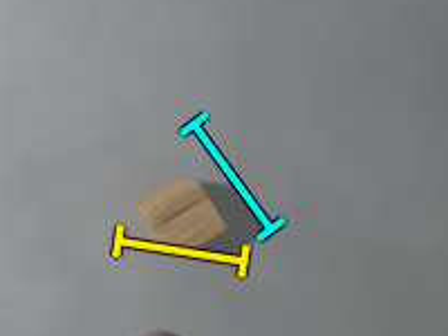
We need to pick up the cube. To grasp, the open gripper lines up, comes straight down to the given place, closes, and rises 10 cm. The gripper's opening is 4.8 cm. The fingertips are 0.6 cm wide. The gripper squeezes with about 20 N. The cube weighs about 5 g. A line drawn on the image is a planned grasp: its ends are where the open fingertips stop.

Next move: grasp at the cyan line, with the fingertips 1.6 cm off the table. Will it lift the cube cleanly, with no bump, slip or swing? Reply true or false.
false
